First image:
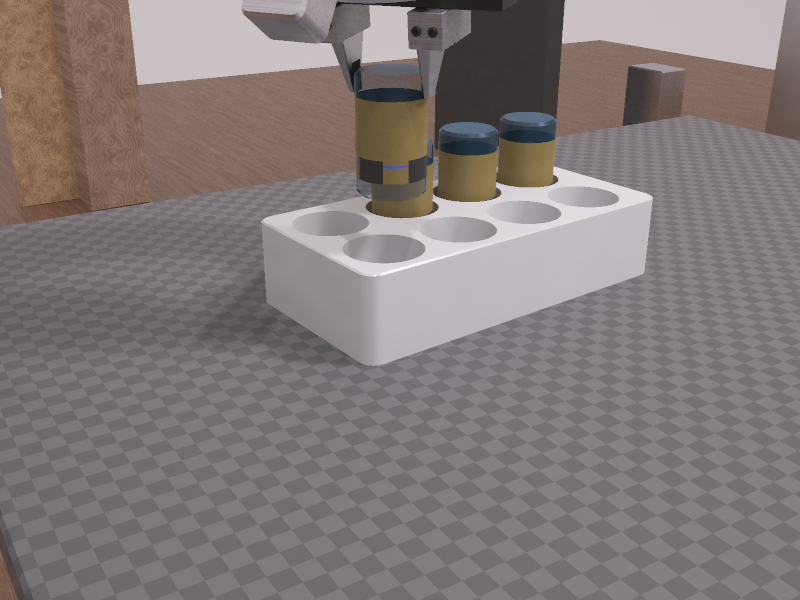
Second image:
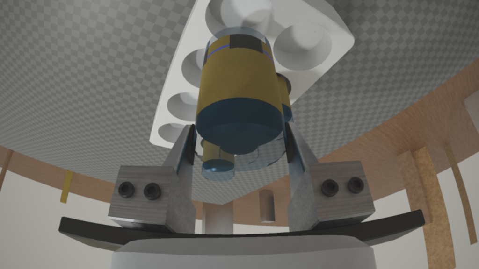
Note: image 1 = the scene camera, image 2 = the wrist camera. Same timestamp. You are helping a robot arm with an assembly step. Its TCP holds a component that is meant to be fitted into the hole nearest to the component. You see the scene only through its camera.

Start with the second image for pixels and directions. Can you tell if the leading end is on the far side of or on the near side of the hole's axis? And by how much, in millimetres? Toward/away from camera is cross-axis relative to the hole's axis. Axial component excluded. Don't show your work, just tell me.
Far side, 7 mm
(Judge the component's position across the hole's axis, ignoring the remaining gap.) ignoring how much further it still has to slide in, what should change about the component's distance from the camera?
make it closer
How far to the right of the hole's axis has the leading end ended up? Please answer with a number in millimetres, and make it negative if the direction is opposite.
-1
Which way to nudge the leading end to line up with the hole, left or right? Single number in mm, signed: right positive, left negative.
1
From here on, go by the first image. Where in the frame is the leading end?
(391, 192)
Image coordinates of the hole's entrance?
(384, 248)
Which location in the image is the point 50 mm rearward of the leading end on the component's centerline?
(391, 95)
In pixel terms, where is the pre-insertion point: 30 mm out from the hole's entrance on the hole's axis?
(383, 193)
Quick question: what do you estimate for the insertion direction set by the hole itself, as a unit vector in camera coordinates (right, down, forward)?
[0.00, 0.92, 0.40]
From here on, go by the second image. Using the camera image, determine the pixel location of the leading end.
(238, 52)
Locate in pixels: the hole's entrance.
(239, 17)
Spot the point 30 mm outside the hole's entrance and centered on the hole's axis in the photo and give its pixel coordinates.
(240, 43)
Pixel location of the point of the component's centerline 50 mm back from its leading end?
(239, 126)
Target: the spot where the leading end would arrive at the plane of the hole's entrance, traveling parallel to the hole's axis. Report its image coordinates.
(237, 26)
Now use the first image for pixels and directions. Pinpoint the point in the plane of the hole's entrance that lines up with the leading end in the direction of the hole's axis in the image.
(391, 244)
